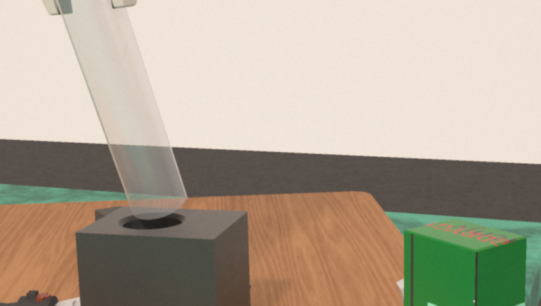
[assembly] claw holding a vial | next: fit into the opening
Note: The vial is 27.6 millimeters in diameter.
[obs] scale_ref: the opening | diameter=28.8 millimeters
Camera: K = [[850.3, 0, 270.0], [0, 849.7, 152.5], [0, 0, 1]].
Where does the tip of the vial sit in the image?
[160, 205]
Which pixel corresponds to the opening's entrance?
[152, 220]
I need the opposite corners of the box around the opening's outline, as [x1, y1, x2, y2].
[122, 213, 182, 228]
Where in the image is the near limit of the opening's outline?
[152, 228]
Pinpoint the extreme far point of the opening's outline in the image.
[152, 213]
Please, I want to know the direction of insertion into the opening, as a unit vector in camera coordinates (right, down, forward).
[0.03, 0.98, 0.18]
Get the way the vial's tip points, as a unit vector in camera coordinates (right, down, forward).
[0.23, 0.86, 0.46]
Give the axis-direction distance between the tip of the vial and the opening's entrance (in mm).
5.7 mm
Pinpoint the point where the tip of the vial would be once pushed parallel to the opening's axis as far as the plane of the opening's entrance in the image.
[160, 216]
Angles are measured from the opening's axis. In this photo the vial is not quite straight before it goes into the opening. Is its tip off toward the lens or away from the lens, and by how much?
Away from the lens, 16°
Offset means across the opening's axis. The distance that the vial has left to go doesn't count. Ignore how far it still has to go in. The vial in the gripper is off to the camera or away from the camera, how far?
Away from the camera, 7.1 mm.
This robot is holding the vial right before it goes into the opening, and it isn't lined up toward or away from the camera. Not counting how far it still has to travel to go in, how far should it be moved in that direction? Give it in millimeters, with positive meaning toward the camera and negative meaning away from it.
+7.1 mm
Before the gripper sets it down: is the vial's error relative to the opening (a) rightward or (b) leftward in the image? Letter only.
a
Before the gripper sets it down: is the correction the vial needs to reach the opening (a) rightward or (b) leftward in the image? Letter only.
b
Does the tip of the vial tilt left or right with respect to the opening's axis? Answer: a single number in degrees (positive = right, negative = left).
14
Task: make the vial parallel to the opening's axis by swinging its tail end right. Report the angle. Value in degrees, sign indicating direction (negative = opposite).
14
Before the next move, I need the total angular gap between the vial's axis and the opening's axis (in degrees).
21°
